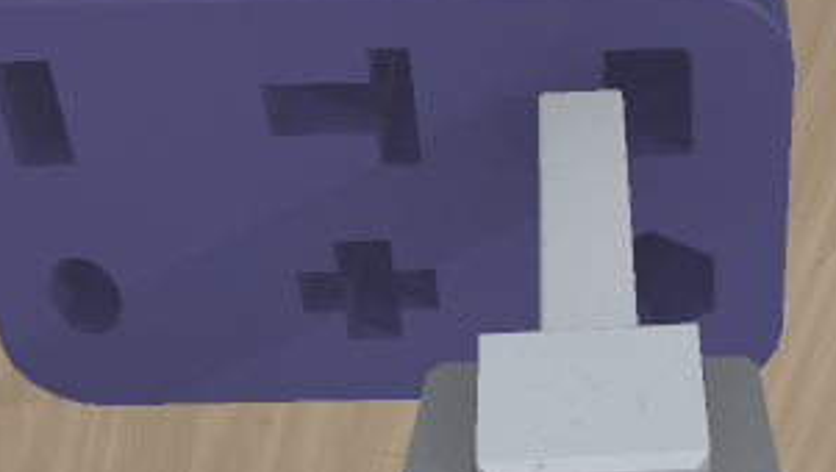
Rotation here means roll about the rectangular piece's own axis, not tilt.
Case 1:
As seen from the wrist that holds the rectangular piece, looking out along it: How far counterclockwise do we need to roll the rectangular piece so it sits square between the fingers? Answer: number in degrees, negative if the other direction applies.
0
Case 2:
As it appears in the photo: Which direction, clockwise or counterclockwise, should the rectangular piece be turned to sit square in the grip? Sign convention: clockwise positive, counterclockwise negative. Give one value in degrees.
0
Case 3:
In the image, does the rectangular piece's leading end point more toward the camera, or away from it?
Away
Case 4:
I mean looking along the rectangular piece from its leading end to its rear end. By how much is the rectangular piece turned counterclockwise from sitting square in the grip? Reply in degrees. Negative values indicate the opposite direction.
0
